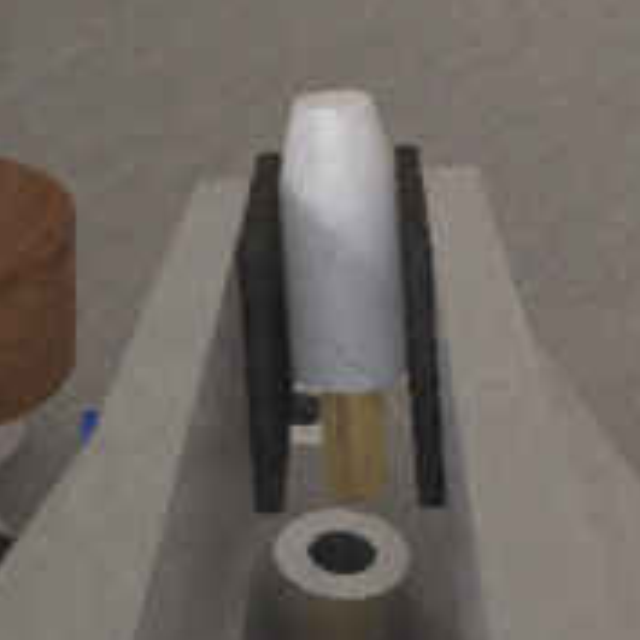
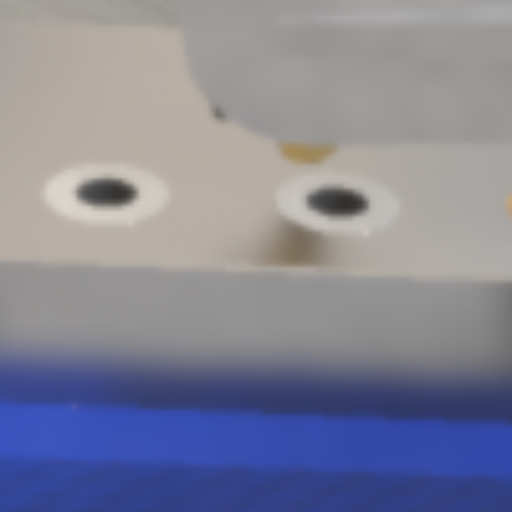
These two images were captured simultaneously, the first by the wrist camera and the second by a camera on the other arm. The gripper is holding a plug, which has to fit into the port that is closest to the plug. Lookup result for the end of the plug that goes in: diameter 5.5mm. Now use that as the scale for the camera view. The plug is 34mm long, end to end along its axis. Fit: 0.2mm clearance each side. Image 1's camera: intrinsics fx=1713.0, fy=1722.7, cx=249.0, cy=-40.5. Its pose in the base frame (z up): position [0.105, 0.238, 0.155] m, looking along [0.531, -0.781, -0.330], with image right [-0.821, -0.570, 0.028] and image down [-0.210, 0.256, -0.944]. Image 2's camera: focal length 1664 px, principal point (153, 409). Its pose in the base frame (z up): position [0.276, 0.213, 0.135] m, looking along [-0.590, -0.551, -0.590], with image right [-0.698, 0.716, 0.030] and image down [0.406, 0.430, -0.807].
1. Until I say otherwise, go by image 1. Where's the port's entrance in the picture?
(342, 552)

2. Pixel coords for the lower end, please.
(357, 491)

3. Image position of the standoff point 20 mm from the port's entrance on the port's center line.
(353, 347)

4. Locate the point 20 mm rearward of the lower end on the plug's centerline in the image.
(343, 267)

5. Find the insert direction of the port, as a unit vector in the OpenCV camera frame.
[-0.03, 0.94, 0.33]

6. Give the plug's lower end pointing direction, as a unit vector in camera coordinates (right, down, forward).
[0.07, 0.99, 0.14]

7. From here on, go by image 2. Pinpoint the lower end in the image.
(310, 153)

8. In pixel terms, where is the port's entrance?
(336, 202)

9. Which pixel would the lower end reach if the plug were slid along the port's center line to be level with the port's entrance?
(307, 192)

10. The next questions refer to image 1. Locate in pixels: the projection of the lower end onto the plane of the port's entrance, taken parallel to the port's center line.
(355, 531)

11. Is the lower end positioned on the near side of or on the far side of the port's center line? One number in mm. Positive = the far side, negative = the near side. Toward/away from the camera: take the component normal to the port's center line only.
3.0

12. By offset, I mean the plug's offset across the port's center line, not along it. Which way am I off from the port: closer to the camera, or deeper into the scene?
Deeper into the scene.

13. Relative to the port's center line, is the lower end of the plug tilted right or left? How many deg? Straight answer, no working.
Right, 6.6°

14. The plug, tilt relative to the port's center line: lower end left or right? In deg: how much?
Right, 6.6°

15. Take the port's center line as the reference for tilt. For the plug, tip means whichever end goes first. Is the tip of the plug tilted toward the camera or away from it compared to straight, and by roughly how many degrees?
Toward the camera, 10.7°

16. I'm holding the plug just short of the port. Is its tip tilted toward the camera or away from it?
Toward the camera.

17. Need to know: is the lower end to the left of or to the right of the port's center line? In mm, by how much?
Right, 1.0 mm
